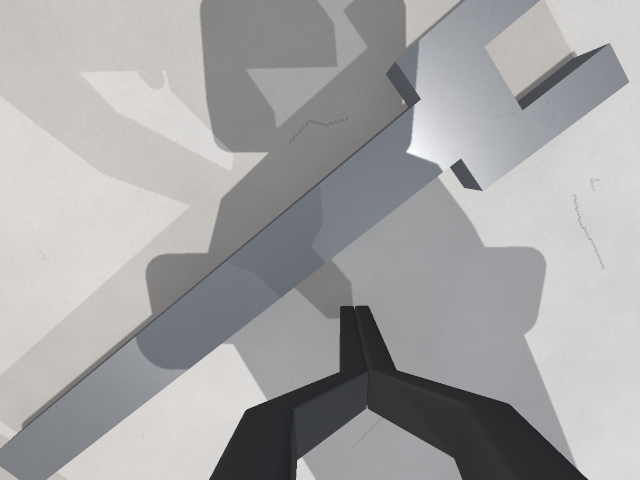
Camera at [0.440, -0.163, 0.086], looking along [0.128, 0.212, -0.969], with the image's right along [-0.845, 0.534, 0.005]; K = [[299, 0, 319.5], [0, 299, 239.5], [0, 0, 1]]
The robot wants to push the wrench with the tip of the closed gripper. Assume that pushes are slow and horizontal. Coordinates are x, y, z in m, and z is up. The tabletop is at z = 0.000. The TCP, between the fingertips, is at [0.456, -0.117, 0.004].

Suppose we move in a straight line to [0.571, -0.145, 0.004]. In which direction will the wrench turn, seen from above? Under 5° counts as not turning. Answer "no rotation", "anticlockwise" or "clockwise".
clockwise

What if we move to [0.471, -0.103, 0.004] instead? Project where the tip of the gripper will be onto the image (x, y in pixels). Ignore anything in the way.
[337, 377]

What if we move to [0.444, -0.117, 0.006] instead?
[390, 305]
